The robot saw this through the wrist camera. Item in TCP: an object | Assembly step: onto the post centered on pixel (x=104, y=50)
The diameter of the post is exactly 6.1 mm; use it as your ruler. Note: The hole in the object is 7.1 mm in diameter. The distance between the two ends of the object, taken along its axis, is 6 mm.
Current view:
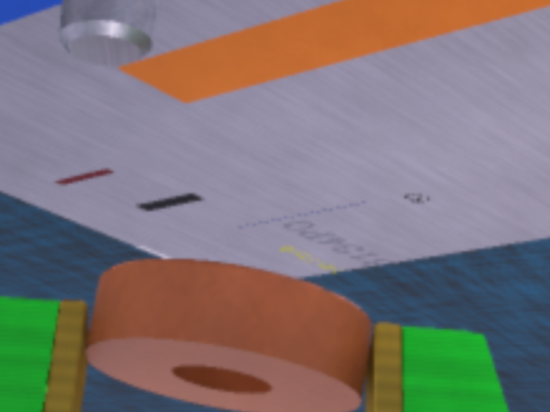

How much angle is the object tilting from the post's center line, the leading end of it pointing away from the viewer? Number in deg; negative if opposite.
-1
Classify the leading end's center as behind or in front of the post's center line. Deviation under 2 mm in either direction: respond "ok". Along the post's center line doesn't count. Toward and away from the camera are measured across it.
behind
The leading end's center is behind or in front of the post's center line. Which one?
behind
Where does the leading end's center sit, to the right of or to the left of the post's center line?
right
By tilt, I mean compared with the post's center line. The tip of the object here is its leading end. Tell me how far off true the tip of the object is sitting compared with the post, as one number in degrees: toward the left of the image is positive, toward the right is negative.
-6°
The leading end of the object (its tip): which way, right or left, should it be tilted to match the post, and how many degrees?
Left, 6°
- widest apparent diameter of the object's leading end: 277 px
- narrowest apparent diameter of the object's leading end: 73 px
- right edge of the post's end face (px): (141, 53)
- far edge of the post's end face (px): (105, 65)
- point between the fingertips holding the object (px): (228, 333)
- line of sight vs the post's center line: 66 deg
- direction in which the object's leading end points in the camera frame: [0.19, -0.94, 0.29]
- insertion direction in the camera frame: [0.09, -0.95, 0.30]
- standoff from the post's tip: 0.0119 m
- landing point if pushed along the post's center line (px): (246, 146)
